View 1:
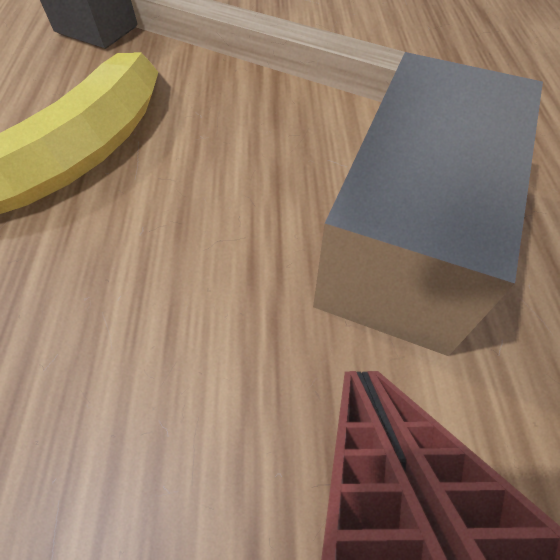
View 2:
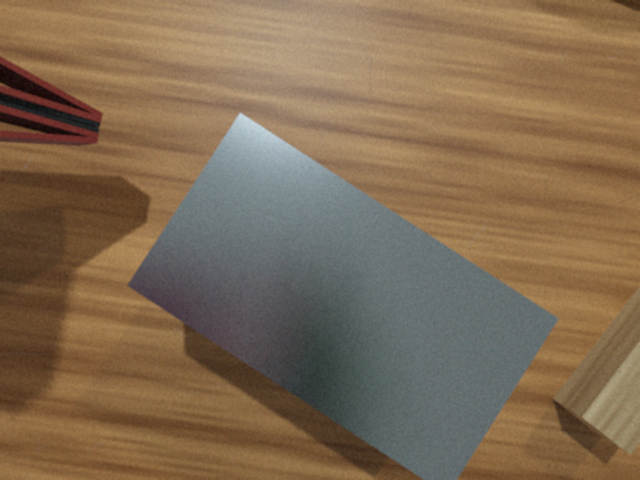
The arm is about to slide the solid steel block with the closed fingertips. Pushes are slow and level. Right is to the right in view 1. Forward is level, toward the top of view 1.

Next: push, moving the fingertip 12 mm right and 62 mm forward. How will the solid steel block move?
It slides, and turns clockwise by about 10° (seen from above).

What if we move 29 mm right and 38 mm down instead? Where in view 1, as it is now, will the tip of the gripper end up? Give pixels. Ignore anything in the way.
[419, 426]
